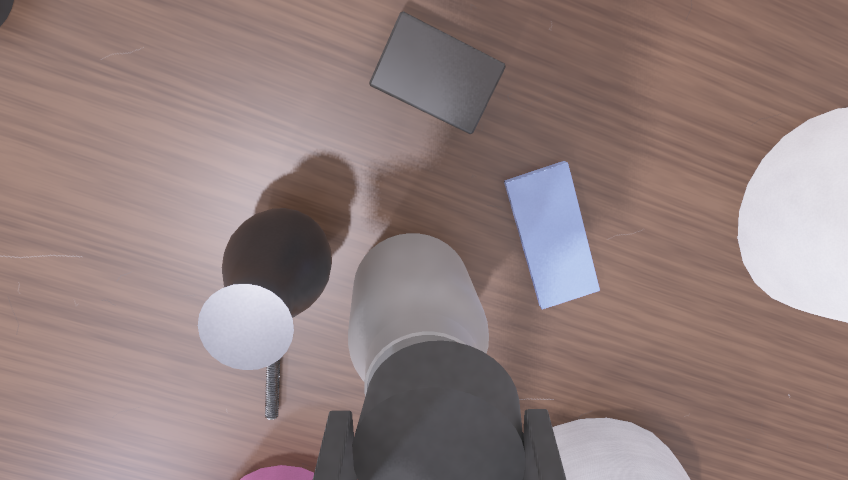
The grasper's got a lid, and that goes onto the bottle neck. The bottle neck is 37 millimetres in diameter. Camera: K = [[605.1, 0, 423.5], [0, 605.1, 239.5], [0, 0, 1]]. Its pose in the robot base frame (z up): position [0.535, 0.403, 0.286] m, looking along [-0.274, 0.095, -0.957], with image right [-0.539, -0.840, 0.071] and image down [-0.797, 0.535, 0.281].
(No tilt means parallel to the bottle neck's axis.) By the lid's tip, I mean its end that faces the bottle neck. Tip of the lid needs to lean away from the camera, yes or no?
Yes
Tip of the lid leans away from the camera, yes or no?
No
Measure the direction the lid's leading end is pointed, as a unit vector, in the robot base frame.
[-0.01, -0.17, -0.98]
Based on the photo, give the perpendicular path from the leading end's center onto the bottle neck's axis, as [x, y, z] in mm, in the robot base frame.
[-0.4, 4.3, 0.0]
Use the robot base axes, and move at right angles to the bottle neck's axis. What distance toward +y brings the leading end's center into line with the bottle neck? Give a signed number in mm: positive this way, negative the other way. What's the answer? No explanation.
+4.3
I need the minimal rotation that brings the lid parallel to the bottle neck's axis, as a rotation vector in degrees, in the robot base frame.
[10, 0, 0]
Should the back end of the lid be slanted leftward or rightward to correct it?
It should be slanted rightward.
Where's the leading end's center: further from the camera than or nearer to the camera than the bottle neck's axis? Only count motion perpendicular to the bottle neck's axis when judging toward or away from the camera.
nearer
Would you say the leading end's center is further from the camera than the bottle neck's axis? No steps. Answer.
no
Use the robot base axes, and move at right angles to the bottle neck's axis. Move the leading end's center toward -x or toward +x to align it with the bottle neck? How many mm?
-x, 0.4 mm
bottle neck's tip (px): (426, 388)
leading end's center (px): (442, 406)
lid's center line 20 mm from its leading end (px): (437, 457)
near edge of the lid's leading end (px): (430, 340)
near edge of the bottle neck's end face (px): (417, 335)
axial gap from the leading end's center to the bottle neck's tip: 14.4 mm
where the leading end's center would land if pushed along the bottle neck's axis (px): (437, 380)
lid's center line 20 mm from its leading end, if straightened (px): (450, 451)
